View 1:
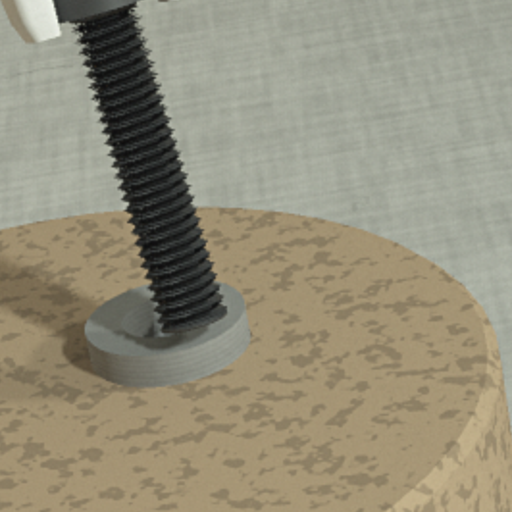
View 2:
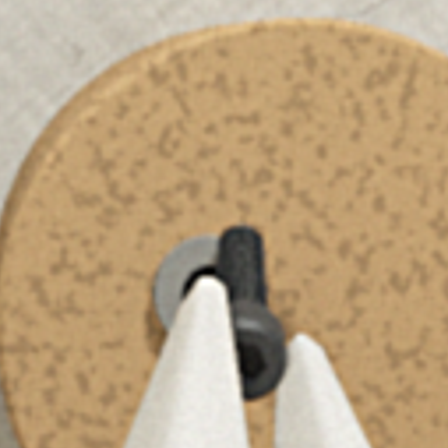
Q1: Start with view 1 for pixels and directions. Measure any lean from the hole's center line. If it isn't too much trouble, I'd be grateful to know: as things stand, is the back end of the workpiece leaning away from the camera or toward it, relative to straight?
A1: Away
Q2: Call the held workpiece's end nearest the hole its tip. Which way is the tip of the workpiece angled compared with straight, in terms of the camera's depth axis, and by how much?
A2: Toward the camera, 17°
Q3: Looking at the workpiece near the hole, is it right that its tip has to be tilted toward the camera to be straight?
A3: No
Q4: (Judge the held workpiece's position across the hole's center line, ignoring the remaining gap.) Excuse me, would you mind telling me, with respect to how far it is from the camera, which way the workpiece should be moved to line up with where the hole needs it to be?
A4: Farther from the camera
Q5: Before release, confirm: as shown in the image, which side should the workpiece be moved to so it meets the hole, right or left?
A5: Left
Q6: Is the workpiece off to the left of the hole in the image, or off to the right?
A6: It's off to the right.
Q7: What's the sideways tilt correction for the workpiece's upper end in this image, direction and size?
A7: Right, 5°
